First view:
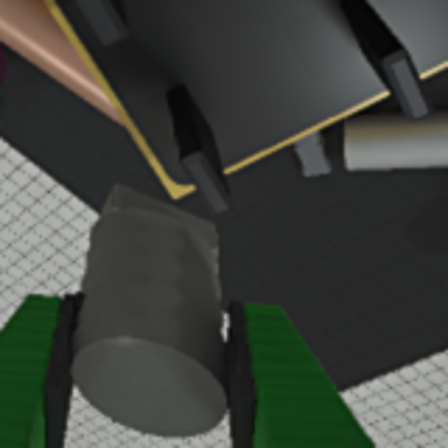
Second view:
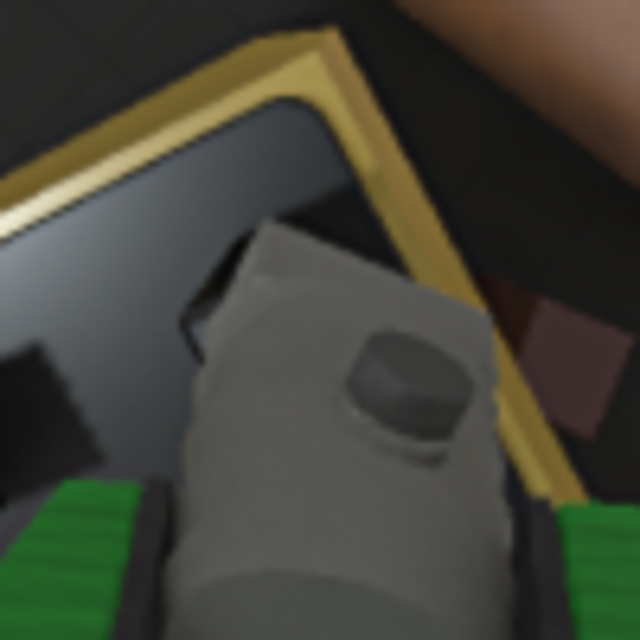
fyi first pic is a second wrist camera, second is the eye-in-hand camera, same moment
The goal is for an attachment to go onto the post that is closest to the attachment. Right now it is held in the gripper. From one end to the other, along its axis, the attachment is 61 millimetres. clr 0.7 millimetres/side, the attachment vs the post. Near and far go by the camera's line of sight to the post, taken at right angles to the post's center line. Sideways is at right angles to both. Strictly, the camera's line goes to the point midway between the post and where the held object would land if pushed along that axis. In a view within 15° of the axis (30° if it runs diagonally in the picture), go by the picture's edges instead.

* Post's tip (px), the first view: [208, 187]
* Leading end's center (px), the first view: [154, 226]
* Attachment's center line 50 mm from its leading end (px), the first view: [150, 350]
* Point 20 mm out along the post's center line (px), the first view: [221, 240]
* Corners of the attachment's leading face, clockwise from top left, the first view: [115, 181], [216, 224], [191, 270], [93, 228]
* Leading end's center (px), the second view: [352, 319]
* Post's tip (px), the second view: [235, 383]
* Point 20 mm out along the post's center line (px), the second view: [200, 447]
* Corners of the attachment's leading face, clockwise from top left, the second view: [263, 216], [495, 314], [437, 419], [212, 324]
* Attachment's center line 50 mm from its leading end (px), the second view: [343, 601]
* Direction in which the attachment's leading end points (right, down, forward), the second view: [0.09, -0.37, 0.92]
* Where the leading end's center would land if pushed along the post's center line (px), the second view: [355, 312]
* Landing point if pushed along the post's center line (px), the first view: [153, 219]
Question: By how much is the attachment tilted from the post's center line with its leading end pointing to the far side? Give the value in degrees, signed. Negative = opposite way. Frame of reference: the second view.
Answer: -7
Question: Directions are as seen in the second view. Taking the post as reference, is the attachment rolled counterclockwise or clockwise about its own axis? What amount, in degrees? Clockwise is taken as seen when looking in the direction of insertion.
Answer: Counterclockwise, 37 deg
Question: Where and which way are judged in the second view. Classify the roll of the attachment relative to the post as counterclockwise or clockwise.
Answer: Counterclockwise
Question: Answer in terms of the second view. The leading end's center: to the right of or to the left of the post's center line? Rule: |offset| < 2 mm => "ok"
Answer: Right
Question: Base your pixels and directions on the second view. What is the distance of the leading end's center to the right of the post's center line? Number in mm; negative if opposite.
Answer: +7.9
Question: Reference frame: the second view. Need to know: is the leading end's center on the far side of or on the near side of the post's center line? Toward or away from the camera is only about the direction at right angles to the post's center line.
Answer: Near side
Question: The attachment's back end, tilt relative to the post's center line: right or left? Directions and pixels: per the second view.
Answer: Right
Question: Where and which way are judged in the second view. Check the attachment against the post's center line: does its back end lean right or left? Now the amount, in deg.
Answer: Right, 9 deg
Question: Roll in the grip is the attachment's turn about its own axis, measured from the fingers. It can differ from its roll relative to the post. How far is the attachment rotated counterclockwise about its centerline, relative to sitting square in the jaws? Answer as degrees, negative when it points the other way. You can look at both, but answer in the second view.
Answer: -23
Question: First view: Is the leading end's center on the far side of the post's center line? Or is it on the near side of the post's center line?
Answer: Far side
